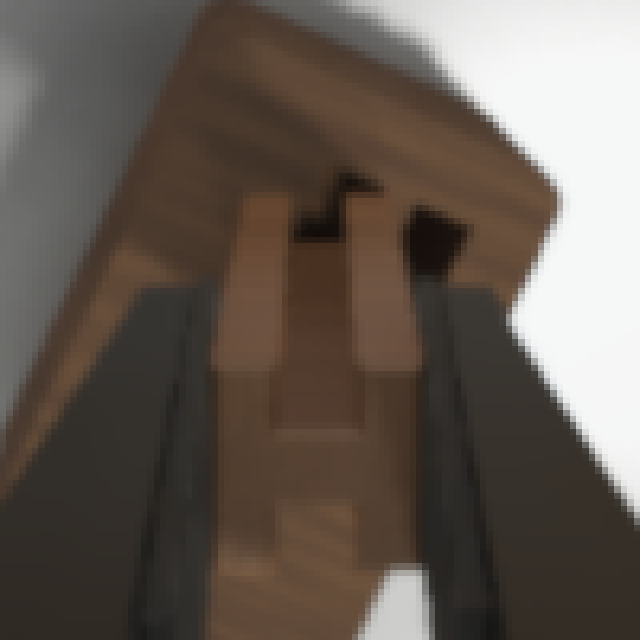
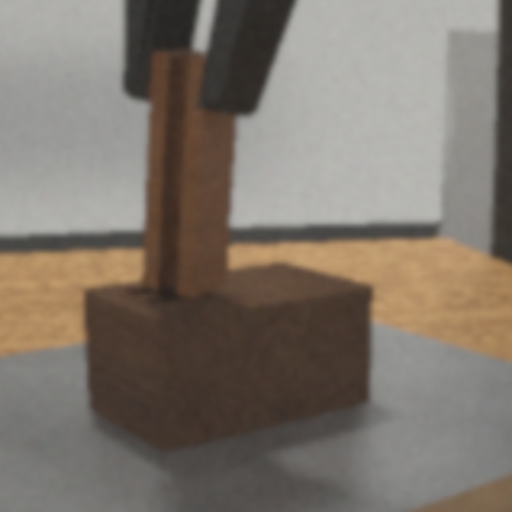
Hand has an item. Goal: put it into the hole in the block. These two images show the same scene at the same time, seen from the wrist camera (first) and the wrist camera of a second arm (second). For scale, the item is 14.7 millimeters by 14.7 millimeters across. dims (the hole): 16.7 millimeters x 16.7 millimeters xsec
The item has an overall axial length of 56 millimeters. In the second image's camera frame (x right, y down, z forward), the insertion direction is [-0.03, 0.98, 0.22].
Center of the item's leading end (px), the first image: (318,267)
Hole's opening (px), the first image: (366,267)
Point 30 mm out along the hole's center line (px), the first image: (411,375)
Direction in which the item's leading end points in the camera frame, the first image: [0.00, -0.02, 1.00]
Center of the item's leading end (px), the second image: (184,286)
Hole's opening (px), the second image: (169,292)
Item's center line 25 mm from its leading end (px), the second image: (189,184)
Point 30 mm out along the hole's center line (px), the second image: (168,169)
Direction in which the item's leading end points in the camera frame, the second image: [-0.11, 0.95, 0.31]
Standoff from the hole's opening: 2 mm
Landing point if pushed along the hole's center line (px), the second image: (185,295)
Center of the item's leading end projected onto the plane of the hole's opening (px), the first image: (316,260)
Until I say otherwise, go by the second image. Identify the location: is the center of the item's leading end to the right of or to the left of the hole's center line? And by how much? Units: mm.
4 mm right
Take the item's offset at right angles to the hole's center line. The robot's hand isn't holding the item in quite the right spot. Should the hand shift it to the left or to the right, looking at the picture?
It should shift it to the left.
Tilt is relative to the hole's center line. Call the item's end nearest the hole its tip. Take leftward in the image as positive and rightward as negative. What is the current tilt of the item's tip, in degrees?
3°
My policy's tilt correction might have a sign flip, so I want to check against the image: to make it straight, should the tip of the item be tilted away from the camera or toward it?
The tip should be tilted toward the camera.
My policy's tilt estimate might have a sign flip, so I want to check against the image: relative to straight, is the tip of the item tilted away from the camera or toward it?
The tip is tilted away from the camera.
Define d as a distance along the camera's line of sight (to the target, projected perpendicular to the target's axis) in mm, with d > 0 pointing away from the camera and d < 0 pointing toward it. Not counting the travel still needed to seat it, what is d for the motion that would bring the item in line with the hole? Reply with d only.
4
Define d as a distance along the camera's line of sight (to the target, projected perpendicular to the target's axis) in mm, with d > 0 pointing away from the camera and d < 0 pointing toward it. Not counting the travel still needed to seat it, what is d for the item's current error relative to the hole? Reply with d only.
-4
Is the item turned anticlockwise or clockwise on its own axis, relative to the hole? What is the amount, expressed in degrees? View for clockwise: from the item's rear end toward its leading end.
25° anticlockwise
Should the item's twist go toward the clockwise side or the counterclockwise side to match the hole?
clockwise
